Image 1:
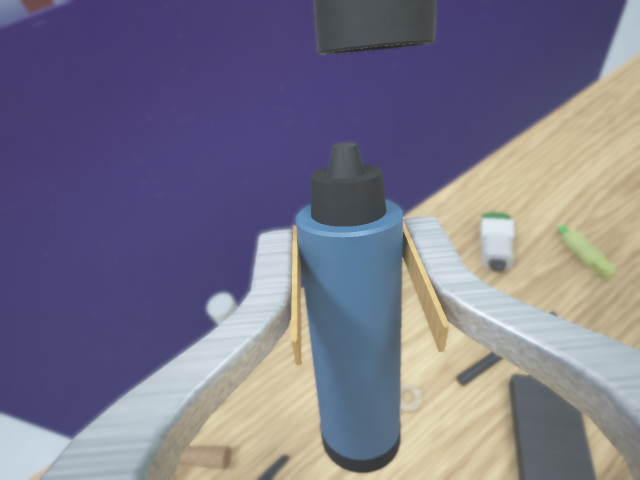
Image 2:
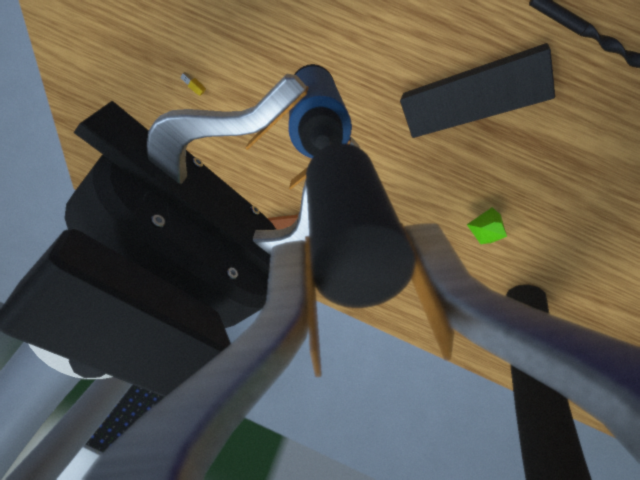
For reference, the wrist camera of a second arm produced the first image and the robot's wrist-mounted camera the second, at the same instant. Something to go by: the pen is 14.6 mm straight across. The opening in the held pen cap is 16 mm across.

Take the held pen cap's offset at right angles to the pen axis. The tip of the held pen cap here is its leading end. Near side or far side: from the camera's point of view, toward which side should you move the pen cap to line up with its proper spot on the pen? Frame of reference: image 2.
Near side

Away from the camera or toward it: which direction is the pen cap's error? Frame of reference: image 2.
Away from the camera.

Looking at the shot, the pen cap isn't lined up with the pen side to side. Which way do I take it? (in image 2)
Left

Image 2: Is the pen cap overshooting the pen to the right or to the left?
right
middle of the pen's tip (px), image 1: (344, 145)
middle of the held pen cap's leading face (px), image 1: (374, 48)
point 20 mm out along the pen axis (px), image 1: (337, 15)
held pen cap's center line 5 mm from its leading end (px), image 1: (374, 12)
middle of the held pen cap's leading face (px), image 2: (340, 176)
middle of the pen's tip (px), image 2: (322, 142)
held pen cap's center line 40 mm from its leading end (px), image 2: (362, 267)
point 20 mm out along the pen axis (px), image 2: (327, 168)
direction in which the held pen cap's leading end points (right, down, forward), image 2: [-0.06, -0.55, 0.83]
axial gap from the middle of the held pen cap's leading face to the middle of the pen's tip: 14.9 mm
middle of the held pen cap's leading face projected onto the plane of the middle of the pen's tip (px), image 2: (335, 156)
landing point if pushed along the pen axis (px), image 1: (376, 142)
